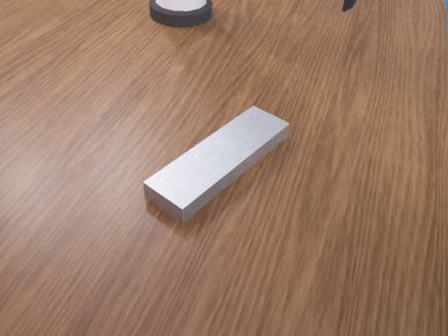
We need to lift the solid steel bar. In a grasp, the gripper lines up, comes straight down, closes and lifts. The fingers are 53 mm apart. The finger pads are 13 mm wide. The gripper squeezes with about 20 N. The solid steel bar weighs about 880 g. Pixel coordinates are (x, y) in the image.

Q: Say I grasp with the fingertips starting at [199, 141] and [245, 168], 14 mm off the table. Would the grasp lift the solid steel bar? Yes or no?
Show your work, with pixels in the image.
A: Way in: clear.
The fingers overlap it by 3 mm from their tips.
Width at the pads: 43 mm
Once gripped, the pads press on it head-on.
Weight: about 880 g
Center of mass: [222, 157], 2 mm horizontally from the middle of where it's gripped
The pads can hold that.
Answer: Yes
